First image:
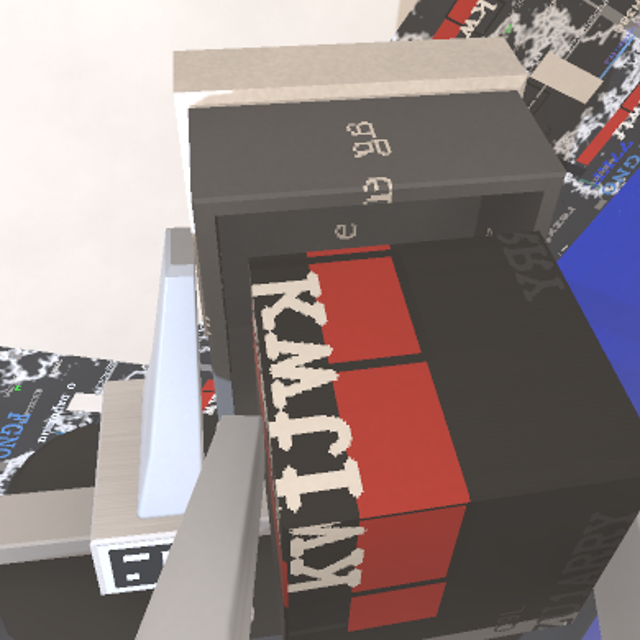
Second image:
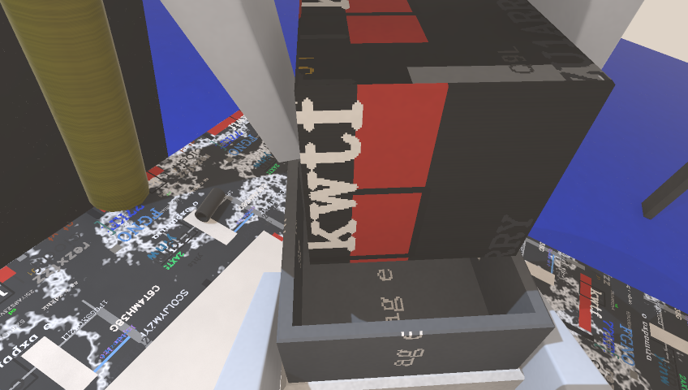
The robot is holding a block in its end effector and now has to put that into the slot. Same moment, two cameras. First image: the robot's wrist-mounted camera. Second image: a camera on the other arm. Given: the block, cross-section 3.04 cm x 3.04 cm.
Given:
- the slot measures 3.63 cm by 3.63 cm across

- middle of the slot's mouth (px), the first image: [374, 315]
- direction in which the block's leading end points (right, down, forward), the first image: [-0.18, -0.68, 0.71]

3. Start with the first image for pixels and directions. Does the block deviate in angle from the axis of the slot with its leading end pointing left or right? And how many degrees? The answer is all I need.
left, 1°

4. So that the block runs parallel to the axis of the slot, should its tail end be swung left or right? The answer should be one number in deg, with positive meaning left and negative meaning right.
1
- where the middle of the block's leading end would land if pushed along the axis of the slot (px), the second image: [394, 211]
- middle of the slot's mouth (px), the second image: [396, 224]
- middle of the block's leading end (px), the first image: [386, 338]
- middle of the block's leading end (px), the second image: [397, 188]

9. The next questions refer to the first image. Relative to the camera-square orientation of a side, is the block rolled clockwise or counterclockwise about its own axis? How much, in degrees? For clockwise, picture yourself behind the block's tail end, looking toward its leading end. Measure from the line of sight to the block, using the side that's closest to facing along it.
clockwise, 14°
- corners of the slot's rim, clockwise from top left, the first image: [214, 216], [544, 190], [490, 388], [234, 418]

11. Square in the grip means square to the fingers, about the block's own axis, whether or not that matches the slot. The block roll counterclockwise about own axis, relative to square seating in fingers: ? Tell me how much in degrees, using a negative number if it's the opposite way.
0

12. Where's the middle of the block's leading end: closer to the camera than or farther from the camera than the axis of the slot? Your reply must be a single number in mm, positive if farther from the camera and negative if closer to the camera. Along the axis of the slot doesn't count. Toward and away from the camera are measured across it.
-2.9

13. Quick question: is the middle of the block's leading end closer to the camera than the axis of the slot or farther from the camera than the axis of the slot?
closer
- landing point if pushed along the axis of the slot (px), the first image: [376, 299]
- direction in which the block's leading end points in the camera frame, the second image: [-0.01, 0.69, 0.72]
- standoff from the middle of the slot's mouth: 6.2 mm
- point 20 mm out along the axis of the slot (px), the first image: [410, 456]
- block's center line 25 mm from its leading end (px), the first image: [444, 544]
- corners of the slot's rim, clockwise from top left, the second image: [298, 161], [467, 155], [535, 312], [292, 326]
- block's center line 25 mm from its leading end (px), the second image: [420, 49]
